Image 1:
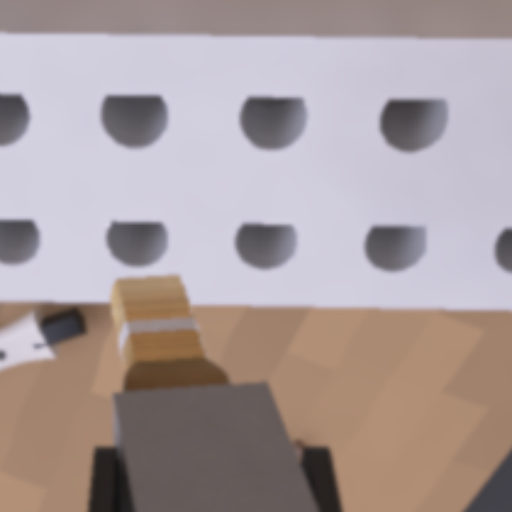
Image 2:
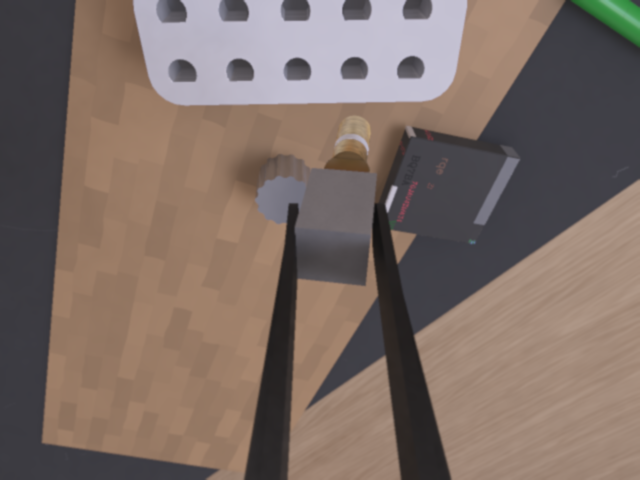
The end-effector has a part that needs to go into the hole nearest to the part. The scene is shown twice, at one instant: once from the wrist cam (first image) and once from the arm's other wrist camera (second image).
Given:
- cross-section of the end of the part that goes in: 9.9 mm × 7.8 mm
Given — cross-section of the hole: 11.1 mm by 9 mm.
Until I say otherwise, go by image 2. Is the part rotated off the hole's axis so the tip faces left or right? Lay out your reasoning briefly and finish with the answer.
Tip at (354, 129)
50 mm back along its center line: (336, 233)
If it were straight, that would be at (376, 223)
The difference has a component of 41.4 px left
At about 4.34 px/mm, that's 41.4 / 4.34 = 9.5 mm
Its rear end leans asin(9.5 / 50) = 11° that way, so its tip points right
So: right
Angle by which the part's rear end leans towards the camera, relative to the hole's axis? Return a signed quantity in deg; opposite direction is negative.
-1
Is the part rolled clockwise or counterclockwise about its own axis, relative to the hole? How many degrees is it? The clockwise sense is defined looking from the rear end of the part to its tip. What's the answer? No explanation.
clockwise, 1°
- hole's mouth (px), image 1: (134, 116)
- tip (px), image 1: (147, 294)
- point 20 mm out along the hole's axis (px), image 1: (126, 171)
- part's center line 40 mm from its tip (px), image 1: (196, 475)
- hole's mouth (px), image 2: (354, 71)
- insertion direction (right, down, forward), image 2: [-0.04, -0.61, 0.79]
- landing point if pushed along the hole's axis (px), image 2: (341, 71)
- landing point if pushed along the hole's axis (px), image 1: (165, 116)
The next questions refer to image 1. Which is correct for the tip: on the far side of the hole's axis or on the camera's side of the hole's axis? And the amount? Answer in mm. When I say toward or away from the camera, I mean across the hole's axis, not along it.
camera's side, 0.7 mm
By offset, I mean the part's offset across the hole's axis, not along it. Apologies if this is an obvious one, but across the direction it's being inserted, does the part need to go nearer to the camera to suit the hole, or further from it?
further
